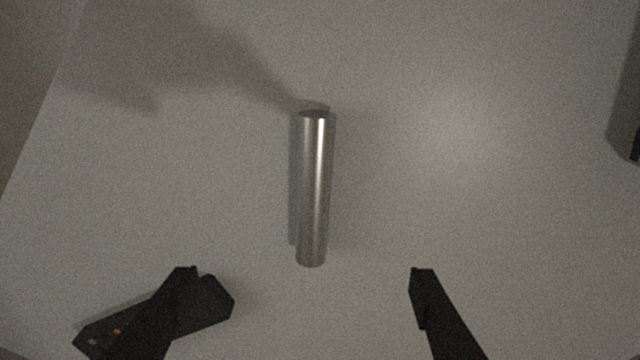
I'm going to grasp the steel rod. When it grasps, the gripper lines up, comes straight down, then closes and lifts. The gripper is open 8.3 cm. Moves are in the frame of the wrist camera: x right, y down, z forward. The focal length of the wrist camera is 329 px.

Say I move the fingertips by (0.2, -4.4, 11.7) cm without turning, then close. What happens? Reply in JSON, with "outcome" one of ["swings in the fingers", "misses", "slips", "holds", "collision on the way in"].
{"outcome": "holds"}
